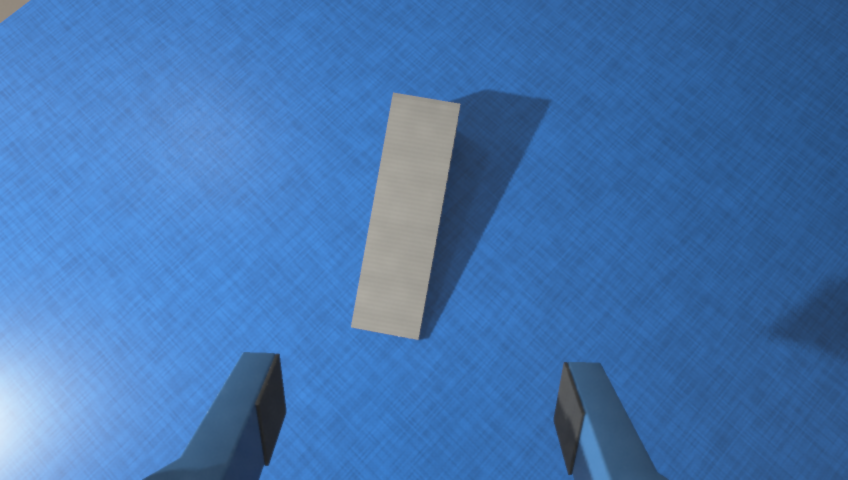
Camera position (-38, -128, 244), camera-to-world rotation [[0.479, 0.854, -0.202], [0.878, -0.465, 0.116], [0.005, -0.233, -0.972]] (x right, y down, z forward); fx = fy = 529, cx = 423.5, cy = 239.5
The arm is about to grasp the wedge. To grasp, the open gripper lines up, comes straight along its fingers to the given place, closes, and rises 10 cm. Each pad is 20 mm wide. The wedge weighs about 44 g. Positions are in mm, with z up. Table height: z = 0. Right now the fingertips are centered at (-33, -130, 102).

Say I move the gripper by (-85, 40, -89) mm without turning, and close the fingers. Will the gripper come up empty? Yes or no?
No

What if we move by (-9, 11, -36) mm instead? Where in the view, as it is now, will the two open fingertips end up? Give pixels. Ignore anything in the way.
(330, 339) and (545, 346)

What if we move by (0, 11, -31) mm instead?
(340, 362) and (563, 368)

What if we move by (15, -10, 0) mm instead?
(273, 457) and (556, 465)

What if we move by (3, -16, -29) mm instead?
(265, 416) and (497, 423)
